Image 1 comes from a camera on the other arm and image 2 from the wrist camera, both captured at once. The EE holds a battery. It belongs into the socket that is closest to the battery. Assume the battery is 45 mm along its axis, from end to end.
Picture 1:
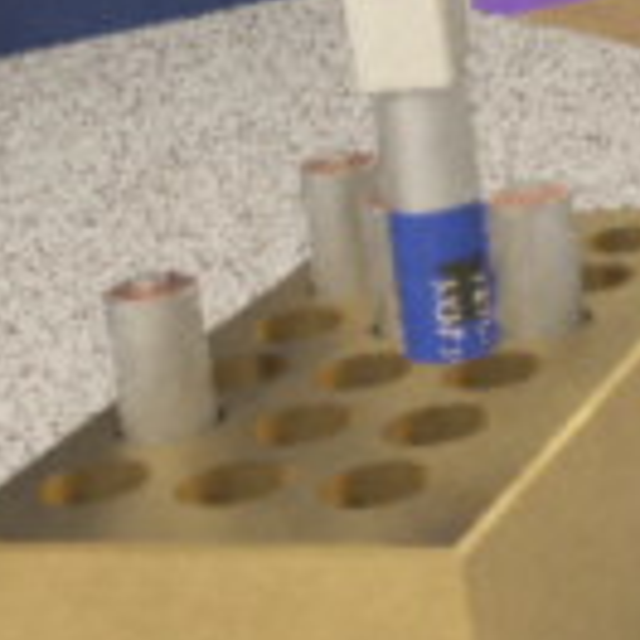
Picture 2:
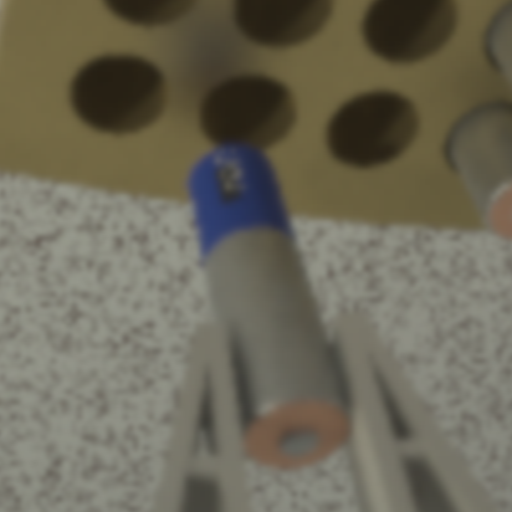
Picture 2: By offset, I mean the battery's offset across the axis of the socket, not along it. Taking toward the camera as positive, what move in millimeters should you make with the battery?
2.7 mm
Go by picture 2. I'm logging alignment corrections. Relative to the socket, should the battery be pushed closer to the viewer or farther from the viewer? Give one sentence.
It should be pushed closer to the viewer.
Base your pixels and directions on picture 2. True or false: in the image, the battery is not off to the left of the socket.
False
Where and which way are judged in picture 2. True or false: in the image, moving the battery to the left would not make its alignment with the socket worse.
False
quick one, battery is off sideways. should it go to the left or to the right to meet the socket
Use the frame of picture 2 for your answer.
to the right
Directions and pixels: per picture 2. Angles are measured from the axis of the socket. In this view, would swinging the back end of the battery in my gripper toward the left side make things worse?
No
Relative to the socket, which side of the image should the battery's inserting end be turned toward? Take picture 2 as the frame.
Right
